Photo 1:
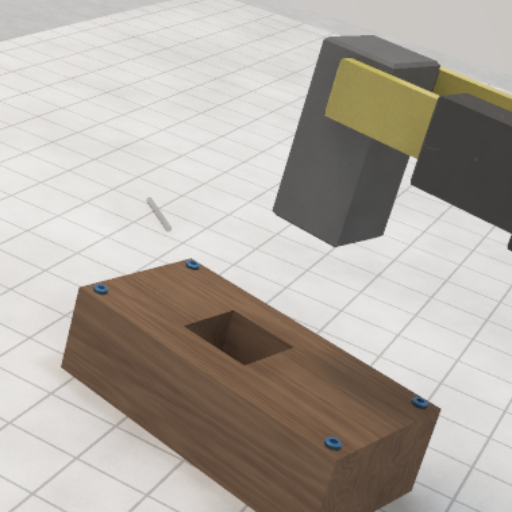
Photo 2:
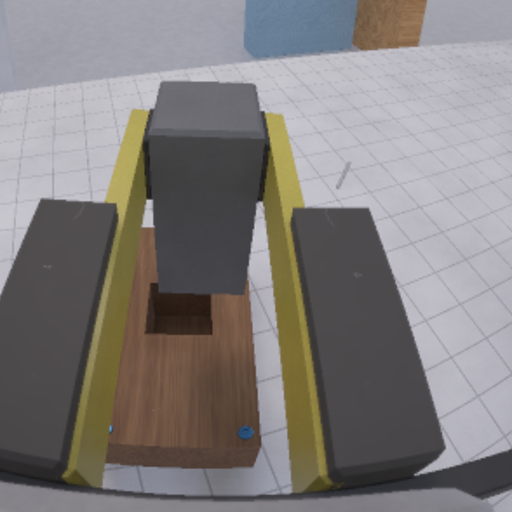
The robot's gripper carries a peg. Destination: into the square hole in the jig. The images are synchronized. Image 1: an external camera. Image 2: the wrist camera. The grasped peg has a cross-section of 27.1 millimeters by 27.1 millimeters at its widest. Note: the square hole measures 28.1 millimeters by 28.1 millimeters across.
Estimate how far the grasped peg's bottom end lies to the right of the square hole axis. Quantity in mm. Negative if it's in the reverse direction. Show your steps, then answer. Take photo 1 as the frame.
Bottom at [326, 226], square hole at [238, 336]
Gap along the axis ≈ 48.3 mm
Pushed straight in, it lands at [288, 350]
Its miss has a component of 51.9 px right
Scale that way ≈ 2.92 px/mm
Offset = 51.9 / 2.92 = 17.8 mm
=> 17.8
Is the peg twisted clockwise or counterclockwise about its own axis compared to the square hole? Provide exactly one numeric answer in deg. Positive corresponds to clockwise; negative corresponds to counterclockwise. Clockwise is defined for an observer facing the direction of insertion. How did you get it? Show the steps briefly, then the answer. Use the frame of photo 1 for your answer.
Across its bottom, its midline runs from [298, 210] to [356, 242]
Matched to the square hole, that would run from [297, 211] to [356, 242]
So it's rolled about 1° clockwise
=> 1
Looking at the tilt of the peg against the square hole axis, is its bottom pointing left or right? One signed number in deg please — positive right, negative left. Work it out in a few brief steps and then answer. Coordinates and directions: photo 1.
Bottom at [326, 226]
50 mm back along its center line: [371, 85]
If it were straight, that would be at [369, 86]
The difference has a component of 2.0 px right
At about 3.2 px/mm, that's 2.0 / 3.2 = 0.6 mm
Its rear end leans asin(0.6 / 50) = 1° that way, so its bottom points left
=> -1
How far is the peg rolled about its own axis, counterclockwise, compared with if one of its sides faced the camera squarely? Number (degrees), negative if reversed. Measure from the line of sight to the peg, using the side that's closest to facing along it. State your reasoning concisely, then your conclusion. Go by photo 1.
Across its bottom, its midline runs from [298, 210] to [356, 242]
Square to the camera, that would run from [290, 215] to [362, 237]
So it's rolled about 30° clockwise
=> -30
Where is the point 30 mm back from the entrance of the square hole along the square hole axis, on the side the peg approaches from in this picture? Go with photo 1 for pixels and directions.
[260, 260]
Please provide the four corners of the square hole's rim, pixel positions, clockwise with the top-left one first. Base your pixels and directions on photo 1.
[183, 325], [233, 310], [294, 347], [244, 365]
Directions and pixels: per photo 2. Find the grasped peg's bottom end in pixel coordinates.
[202, 264]
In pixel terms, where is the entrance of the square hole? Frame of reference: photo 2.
[179, 308]
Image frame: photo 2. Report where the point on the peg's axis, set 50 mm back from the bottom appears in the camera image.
[206, 143]
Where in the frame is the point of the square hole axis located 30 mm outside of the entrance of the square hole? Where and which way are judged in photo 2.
[176, 265]
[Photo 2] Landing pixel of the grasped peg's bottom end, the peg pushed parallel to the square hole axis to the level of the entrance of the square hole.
[202, 336]
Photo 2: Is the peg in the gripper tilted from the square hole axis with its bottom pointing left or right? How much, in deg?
Left, 1°
